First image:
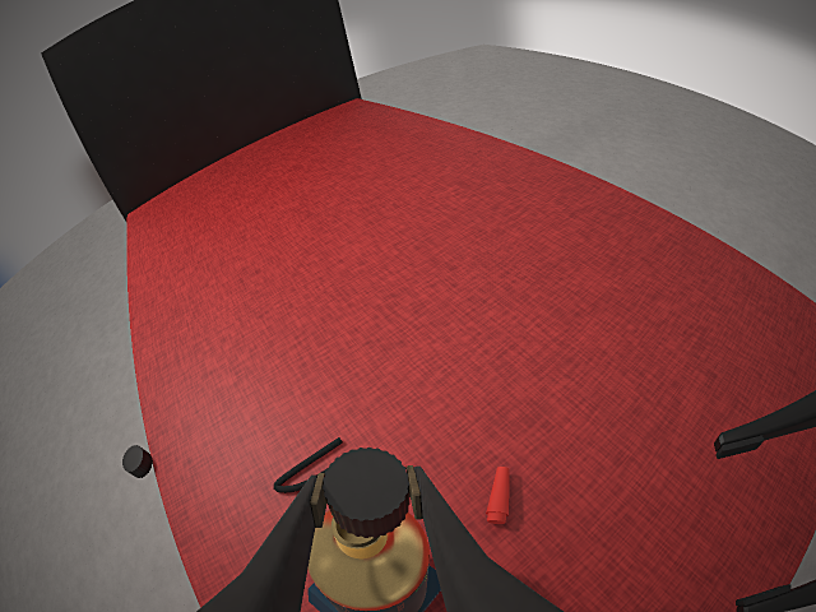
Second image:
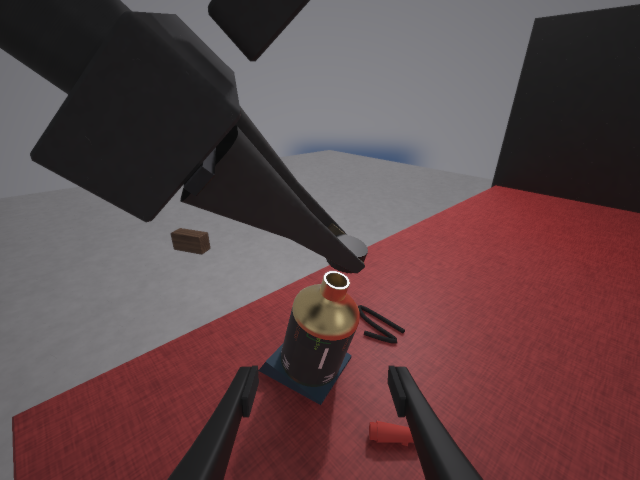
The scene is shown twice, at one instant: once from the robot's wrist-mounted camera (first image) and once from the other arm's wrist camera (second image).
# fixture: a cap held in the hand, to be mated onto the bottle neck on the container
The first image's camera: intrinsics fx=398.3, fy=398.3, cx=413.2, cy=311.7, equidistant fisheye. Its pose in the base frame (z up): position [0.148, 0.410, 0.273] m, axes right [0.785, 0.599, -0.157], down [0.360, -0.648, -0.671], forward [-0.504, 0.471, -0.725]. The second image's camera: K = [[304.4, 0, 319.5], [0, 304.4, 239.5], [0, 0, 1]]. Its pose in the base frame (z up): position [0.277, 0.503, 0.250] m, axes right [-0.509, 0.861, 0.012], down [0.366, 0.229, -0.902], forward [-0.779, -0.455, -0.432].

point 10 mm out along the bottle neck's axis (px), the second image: [339, 270]
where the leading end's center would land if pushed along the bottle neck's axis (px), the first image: [375, 529]
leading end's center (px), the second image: [343, 261]
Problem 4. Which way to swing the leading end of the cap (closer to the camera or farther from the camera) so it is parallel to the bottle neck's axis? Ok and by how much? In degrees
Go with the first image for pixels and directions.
0°
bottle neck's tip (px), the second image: [336, 279]
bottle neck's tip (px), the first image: [357, 523]
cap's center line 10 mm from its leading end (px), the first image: [366, 489]
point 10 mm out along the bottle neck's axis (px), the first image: [354, 513]
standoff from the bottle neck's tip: 25 mm
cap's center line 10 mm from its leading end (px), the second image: [347, 250]
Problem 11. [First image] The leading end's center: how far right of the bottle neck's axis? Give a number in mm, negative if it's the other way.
6
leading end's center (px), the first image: [369, 502]
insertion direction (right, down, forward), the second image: [-0.22, 0.82, 0.53]
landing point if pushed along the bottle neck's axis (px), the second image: [335, 285]
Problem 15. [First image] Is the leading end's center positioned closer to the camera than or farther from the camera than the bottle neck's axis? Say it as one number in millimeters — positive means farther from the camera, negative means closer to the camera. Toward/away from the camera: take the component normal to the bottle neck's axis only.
-4
